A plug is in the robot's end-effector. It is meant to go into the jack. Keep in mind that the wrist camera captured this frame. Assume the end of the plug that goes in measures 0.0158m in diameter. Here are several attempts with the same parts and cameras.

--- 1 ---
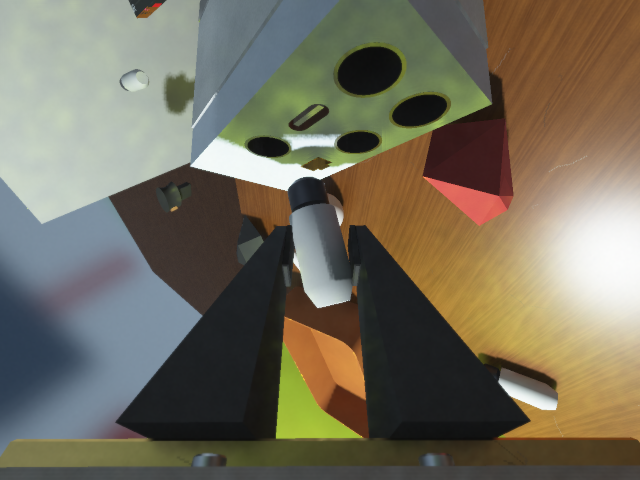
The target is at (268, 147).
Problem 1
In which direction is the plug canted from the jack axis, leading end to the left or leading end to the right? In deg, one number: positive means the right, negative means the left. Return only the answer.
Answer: -12.0
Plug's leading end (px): (304, 183)
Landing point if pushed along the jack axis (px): (304, 155)
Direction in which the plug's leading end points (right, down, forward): [-0.23, -0.94, 0.25]

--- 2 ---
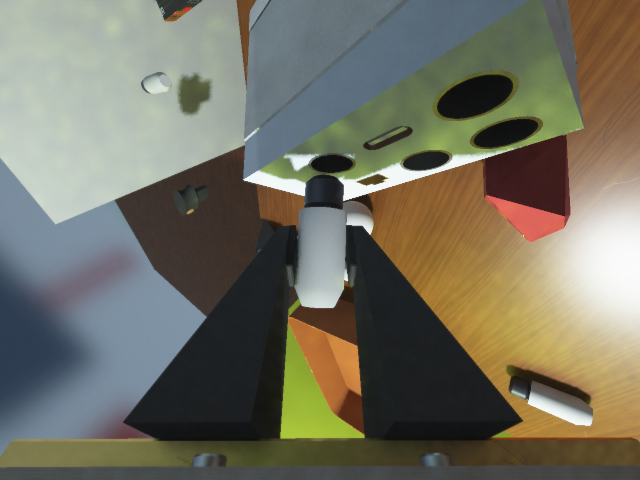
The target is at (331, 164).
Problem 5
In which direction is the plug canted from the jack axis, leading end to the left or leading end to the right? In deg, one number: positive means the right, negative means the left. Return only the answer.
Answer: 2.9
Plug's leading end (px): (325, 179)
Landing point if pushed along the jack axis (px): (325, 170)
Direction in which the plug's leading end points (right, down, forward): [0.06, -0.99, 0.14]

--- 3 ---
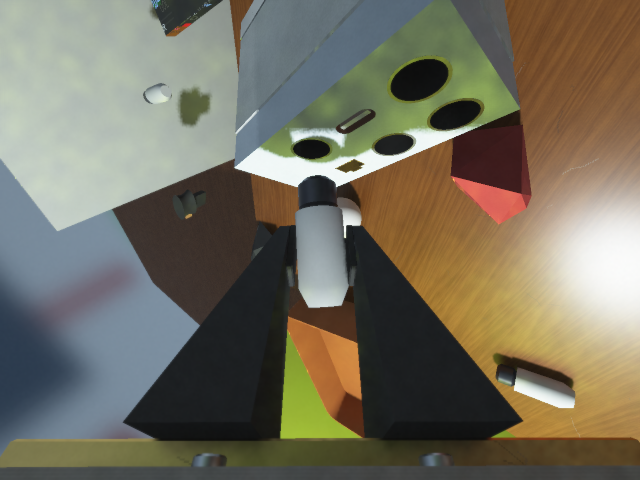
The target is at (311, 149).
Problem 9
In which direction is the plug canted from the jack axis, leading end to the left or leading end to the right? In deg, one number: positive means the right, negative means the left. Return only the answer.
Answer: -3.5
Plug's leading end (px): (316, 180)
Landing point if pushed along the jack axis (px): (316, 144)
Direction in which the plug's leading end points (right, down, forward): [-0.07, -0.98, 0.20]

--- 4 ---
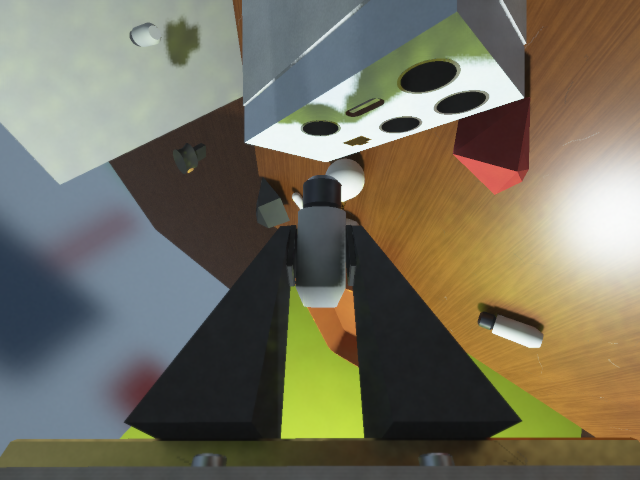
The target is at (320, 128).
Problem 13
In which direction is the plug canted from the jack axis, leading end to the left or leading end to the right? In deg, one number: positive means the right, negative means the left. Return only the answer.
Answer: 1.4
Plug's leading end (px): (322, 180)
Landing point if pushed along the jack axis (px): (322, 116)
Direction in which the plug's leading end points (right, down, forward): [0.02, -0.99, 0.17]

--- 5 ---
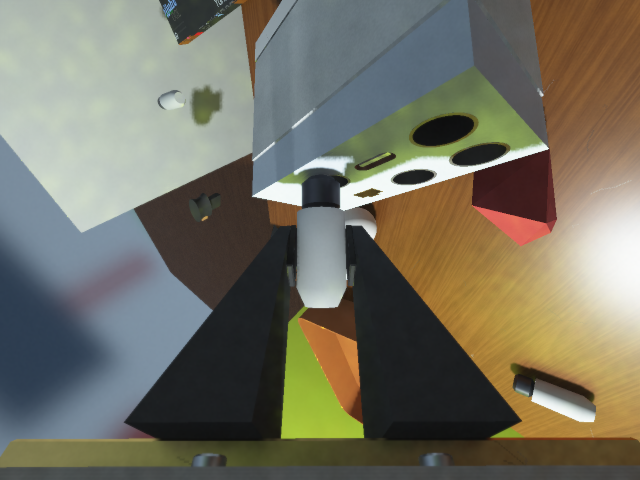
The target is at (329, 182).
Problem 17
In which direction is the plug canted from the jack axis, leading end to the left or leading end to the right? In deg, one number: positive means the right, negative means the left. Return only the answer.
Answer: 0.0
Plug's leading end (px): (320, 179)
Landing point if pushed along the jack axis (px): (320, 175)
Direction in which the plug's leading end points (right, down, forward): [-0.01, -0.99, 0.15]

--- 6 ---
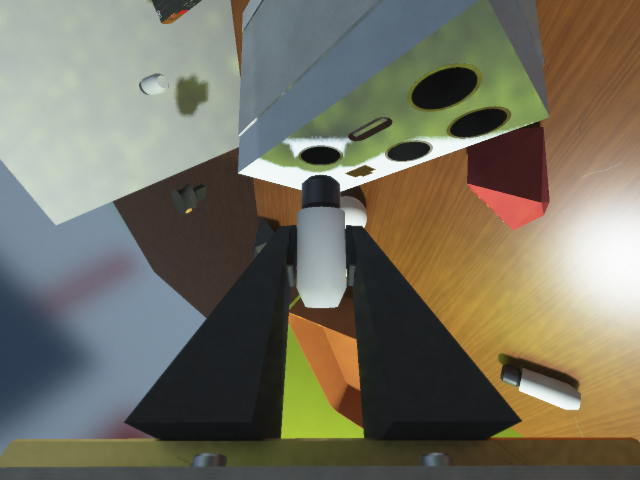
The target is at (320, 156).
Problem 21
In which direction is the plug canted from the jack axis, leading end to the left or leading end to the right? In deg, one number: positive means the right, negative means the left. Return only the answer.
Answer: 0.0
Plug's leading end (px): (320, 179)
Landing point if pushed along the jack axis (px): (320, 156)
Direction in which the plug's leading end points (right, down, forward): [-0.01, -0.99, 0.15]

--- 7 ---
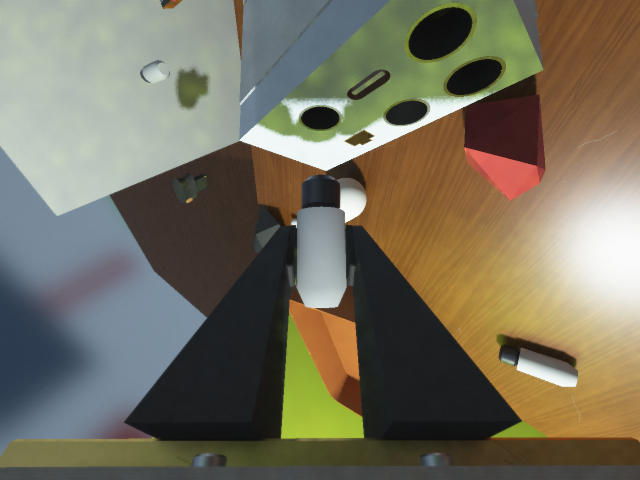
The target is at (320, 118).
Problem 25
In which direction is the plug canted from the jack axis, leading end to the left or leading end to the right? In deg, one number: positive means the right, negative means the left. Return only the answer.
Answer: 0.0
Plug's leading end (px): (320, 179)
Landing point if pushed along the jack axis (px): (320, 119)
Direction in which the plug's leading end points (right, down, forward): [-0.01, -0.99, 0.15]
